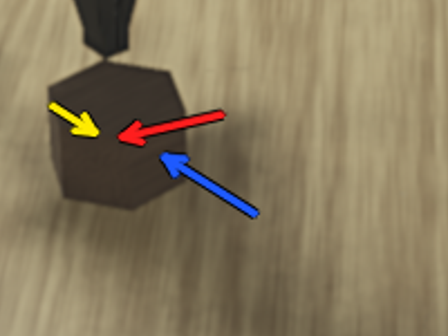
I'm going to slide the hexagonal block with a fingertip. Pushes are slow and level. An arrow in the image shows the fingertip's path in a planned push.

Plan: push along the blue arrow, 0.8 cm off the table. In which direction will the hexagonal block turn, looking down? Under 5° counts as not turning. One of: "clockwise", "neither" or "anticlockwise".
anticlockwise
